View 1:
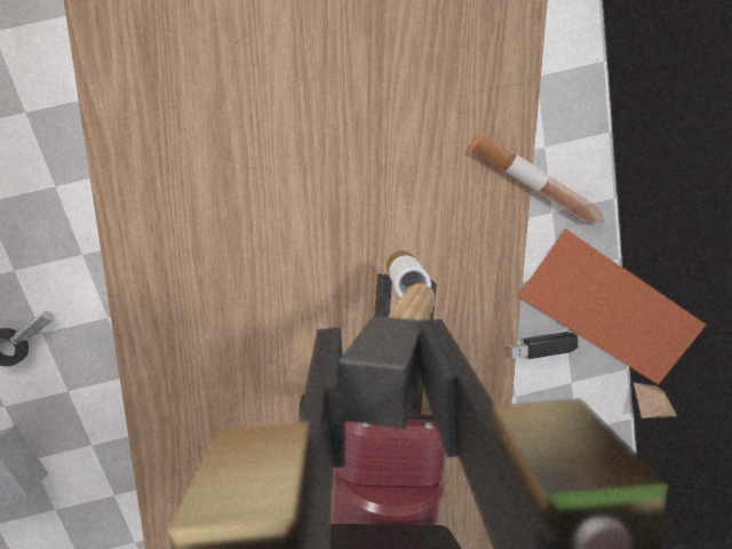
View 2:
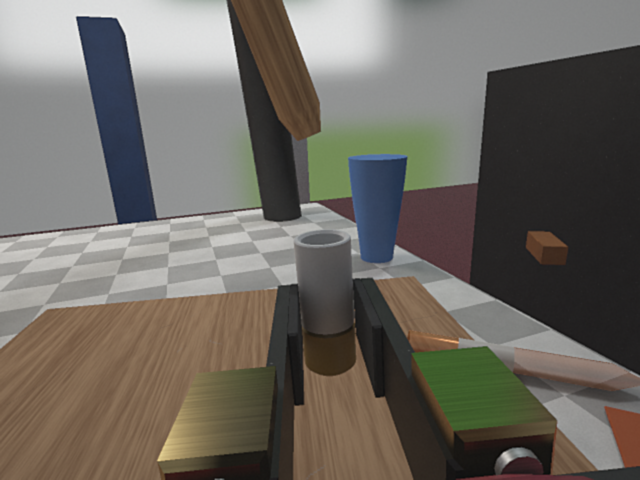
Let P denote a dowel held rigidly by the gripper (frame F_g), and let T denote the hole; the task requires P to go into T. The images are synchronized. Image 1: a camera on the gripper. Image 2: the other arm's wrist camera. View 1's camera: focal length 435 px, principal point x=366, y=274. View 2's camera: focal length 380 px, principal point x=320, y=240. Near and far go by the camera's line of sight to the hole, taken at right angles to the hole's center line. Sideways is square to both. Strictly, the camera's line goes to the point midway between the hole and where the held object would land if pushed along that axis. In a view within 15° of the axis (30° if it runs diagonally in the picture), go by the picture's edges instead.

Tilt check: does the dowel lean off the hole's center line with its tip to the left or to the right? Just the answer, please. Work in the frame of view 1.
Right
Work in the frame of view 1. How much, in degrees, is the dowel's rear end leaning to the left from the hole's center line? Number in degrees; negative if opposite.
14
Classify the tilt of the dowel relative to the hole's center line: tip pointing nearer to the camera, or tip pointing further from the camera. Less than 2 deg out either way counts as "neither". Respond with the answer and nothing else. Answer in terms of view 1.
Further
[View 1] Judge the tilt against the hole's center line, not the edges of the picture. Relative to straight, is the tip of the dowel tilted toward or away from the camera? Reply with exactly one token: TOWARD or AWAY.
AWAY
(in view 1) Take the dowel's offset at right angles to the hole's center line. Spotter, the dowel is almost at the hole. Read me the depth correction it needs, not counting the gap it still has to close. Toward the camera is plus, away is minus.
-4.4 mm
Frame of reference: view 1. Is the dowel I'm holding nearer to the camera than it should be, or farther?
It's nearer than it should be.
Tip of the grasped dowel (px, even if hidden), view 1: x=421, y=293
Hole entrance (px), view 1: x=413, y=285
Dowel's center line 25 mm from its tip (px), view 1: x=413, y=311
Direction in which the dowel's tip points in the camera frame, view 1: [0.25, -0.22, 0.94]
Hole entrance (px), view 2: x=322, y=237
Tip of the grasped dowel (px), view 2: x=309, y=136
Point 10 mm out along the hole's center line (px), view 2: x=319, y=205
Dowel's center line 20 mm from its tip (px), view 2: x=282, y=66
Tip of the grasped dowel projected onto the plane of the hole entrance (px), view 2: x=316, y=233
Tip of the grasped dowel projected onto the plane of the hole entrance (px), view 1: x=411, y=276
